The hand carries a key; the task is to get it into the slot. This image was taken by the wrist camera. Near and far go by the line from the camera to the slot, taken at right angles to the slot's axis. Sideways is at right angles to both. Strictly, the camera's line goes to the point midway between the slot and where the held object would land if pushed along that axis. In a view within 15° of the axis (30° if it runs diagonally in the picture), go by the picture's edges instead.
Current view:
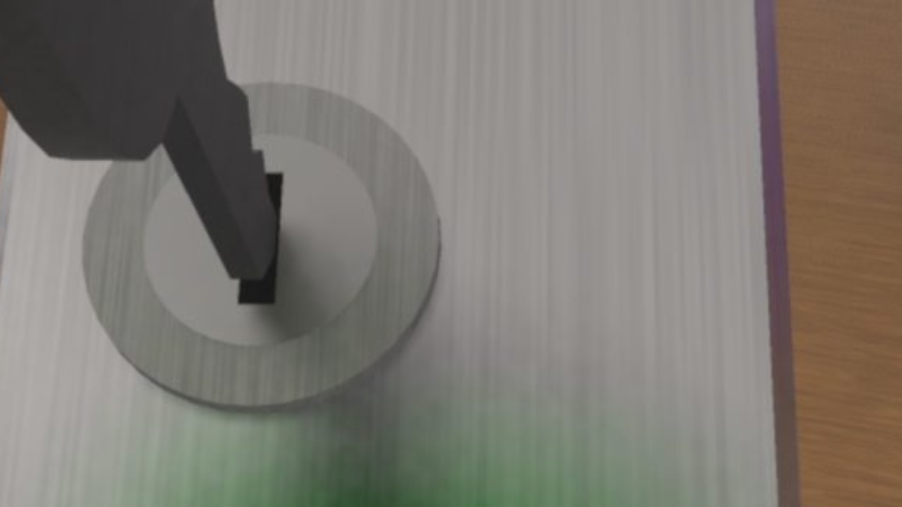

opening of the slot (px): (261, 237)
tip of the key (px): (260, 235)
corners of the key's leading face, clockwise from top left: (246, 216), (277, 216), (274, 254), (243, 254)
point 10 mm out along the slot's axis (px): (225, 159)
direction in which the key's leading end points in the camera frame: [-0.02, 0.30, 0.95]
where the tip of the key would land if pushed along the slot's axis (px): (261, 236)
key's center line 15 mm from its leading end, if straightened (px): (204, 110)
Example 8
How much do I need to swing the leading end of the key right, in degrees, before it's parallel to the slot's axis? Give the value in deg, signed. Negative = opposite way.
1
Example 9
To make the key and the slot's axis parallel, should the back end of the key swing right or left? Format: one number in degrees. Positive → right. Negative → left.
-1
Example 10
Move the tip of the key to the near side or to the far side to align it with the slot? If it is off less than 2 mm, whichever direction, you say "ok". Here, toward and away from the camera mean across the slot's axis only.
ok
